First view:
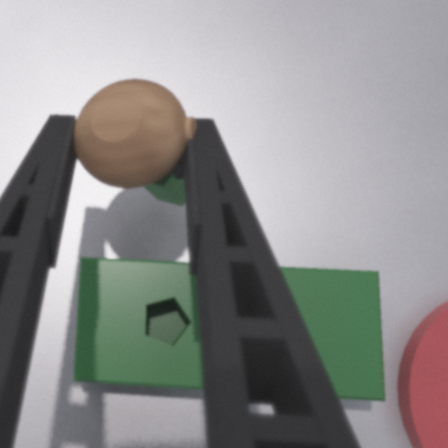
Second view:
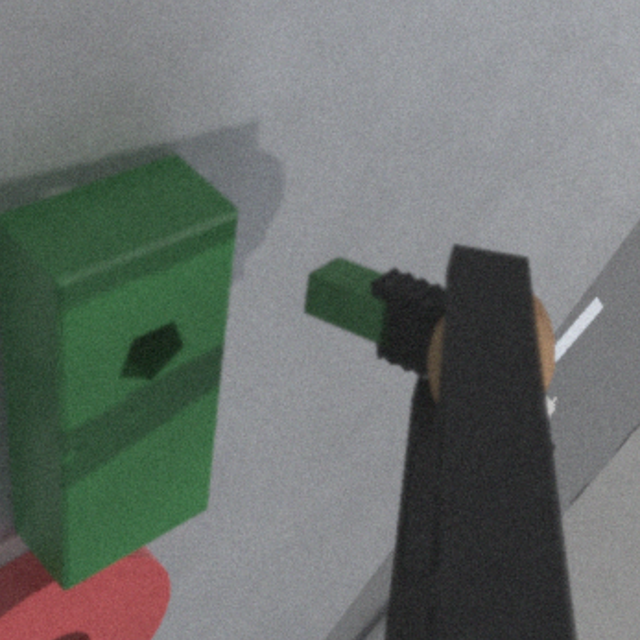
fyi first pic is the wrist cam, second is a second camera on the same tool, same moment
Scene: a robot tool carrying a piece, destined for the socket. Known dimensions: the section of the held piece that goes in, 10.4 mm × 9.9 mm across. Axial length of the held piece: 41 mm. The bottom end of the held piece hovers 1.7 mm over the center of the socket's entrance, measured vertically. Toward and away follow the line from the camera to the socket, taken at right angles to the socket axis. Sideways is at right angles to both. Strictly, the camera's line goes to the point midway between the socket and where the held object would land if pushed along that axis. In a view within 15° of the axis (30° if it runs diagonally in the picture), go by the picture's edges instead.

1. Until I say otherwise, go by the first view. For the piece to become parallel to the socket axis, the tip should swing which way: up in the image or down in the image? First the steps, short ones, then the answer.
Tip at (176, 186)
30 mm back along its center line: (134, 138)
If it were straight, that would be at (182, 151)
The difference has a component of 16.2 px up in the image
At about 5.08 px/mm, that's 16.2 / 5.08 = 3.2 mm
Its back end leans asin(3.2 / 30) = 6° that way, so its tip points down in the image
Answer: up
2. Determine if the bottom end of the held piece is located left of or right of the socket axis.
right
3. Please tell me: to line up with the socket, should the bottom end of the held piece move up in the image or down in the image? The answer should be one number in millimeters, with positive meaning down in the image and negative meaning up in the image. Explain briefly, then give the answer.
Tip at (176, 186), socket at (166, 320)
Gap along the axis ≈ 1.7 mm
Pushed straight in, it lands at (176, 187)
Its miss has a component of 133.1 px up in the image
Scale that way ≈ 4.42 px/mm
Offset = 133.1 / 4.42 = 30.1 mm
Answer: +30.1
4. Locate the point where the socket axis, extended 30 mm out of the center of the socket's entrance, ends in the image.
(170, 316)
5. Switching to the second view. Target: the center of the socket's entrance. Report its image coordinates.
(152, 352)
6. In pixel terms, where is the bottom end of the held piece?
(325, 288)
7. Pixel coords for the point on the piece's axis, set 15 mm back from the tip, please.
(397, 318)
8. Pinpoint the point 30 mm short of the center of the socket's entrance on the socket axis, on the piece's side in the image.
(288, 492)
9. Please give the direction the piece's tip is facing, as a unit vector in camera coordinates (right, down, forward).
[-0.80, -0.29, 0.53]
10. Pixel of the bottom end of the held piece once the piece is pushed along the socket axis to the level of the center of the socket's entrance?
(318, 282)
